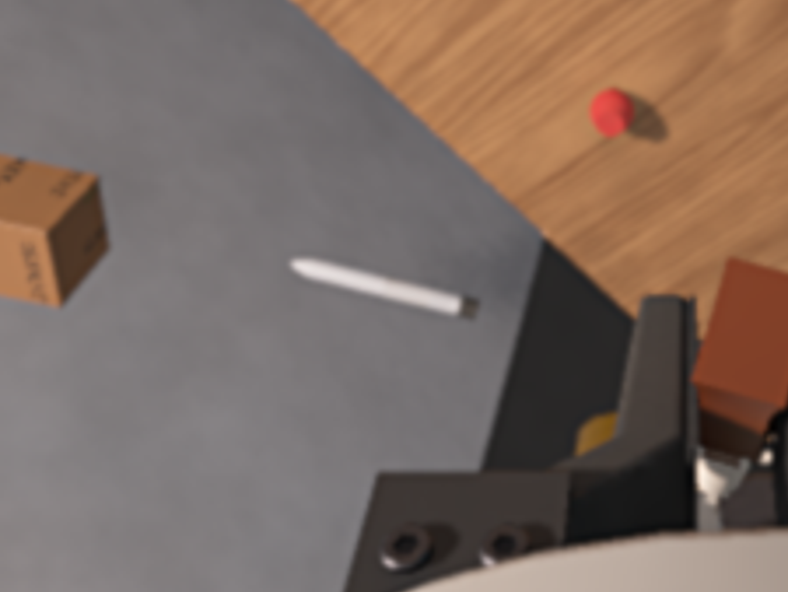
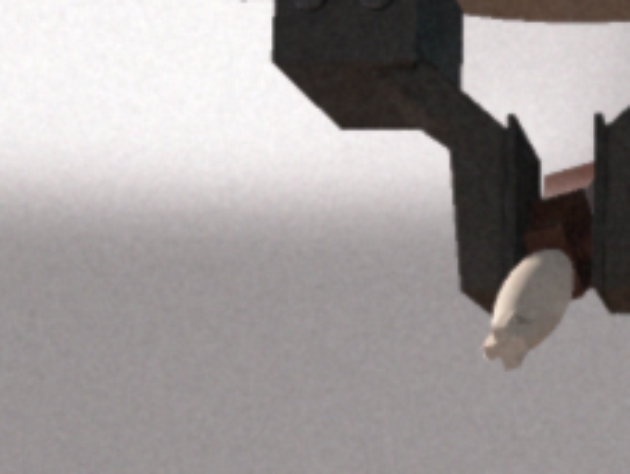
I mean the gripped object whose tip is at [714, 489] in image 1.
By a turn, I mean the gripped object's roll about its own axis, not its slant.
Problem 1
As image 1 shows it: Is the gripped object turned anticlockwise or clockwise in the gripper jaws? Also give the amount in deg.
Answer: 16° clockwise
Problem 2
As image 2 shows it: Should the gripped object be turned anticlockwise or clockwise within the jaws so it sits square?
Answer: clockwise
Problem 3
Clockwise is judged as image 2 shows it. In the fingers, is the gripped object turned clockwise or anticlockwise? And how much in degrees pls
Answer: 16° anticlockwise
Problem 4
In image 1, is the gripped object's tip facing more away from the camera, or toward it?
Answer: away
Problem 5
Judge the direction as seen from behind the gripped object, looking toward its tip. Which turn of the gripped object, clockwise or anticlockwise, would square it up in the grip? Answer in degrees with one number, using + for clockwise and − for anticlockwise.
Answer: -16
